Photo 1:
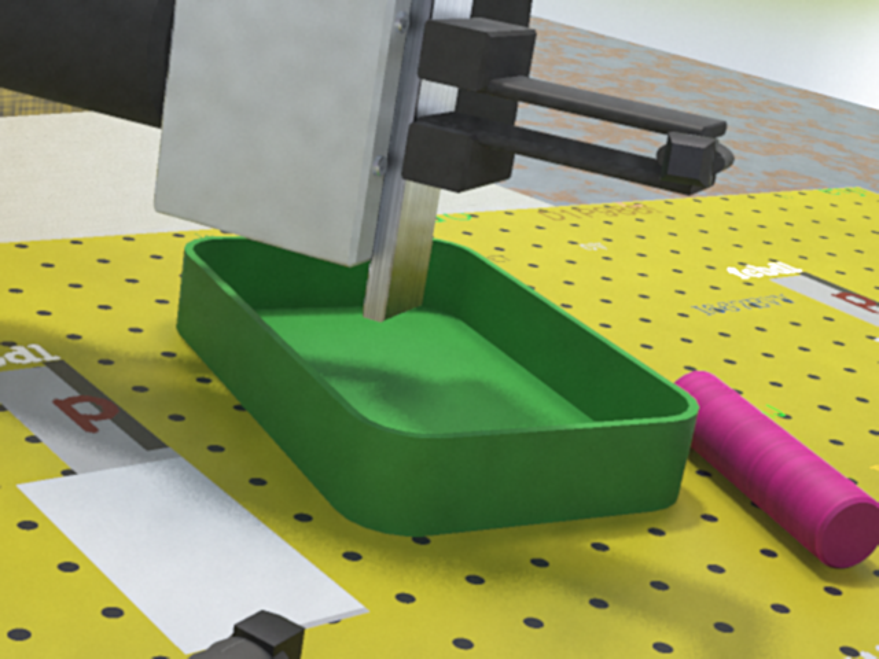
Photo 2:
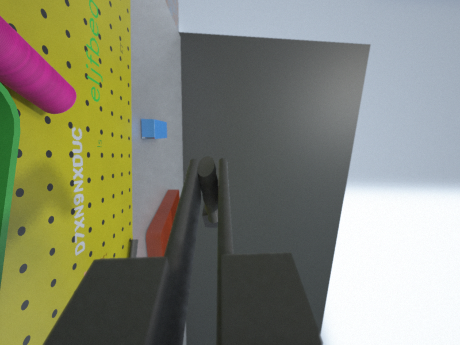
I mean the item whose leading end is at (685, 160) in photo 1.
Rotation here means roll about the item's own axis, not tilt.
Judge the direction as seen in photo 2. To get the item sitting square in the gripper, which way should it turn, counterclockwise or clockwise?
Counterclockwise

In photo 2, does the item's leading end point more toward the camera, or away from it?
Away
